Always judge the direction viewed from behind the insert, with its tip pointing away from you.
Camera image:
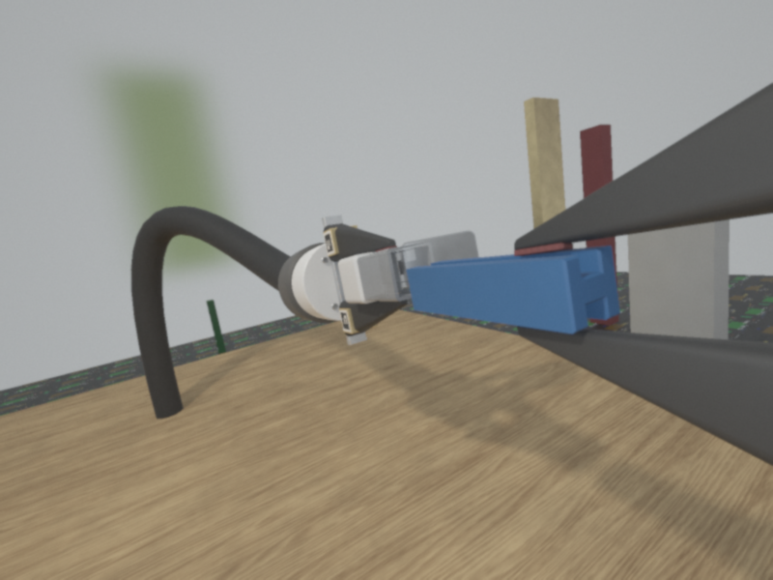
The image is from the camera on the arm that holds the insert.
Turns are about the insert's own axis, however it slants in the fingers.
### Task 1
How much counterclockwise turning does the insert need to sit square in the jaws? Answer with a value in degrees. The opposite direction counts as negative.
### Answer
-12
